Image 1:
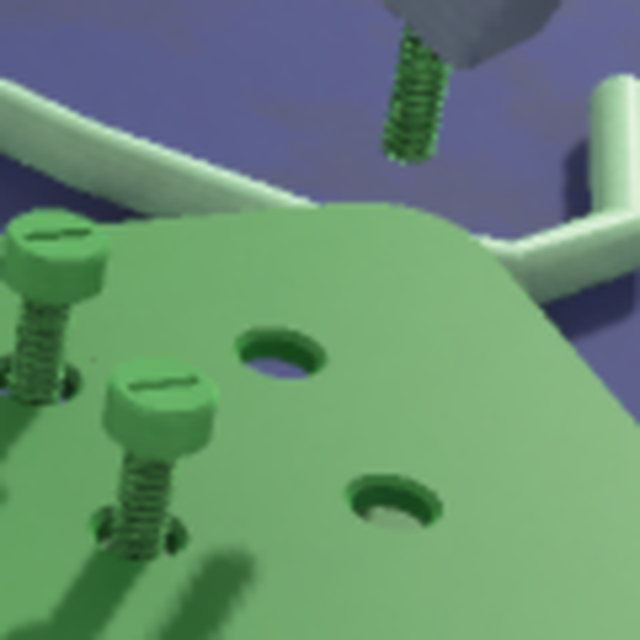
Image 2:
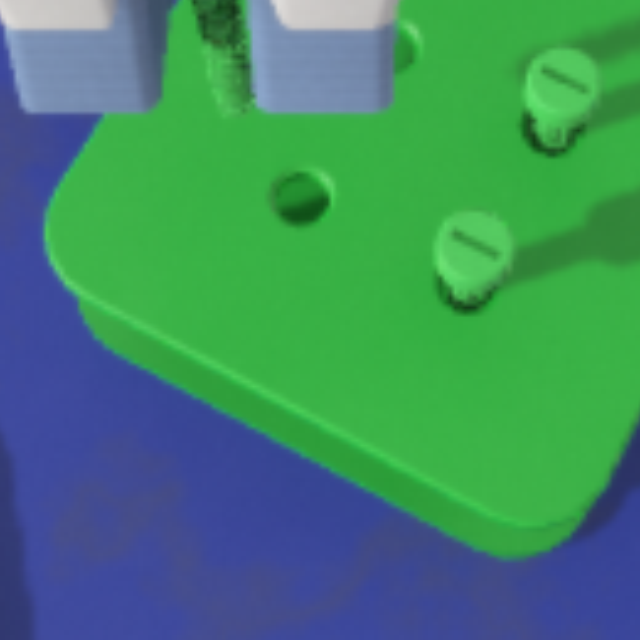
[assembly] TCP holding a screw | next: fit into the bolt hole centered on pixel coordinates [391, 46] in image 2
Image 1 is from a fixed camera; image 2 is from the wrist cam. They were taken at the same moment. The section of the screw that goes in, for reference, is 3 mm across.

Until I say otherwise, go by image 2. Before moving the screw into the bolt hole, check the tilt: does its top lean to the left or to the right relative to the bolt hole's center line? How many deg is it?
0 degrees

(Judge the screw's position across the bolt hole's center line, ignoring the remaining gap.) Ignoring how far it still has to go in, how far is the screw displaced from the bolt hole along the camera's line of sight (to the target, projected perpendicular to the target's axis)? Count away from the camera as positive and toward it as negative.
-9.2 mm

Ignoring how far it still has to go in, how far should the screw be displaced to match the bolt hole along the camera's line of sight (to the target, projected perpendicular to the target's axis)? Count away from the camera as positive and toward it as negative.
+9.2 mm

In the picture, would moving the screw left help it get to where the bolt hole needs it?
No

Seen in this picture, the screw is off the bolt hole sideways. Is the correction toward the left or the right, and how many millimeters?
Toward the right, 12.2 mm
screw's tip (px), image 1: (406, 151)
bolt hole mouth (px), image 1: (393, 501)
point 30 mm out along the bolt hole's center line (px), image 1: (497, 4)
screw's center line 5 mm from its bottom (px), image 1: (422, 71)
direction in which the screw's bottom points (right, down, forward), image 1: [-0.09, 0.84, 0.54]
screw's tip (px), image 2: (235, 99)
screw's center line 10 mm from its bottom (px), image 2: (223, 40)
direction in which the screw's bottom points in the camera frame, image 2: [-0.01, 0.37, 0.93]
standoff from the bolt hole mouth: 12.8 mm
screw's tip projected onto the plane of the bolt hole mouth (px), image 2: (247, 163)
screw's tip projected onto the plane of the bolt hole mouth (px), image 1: (366, 347)
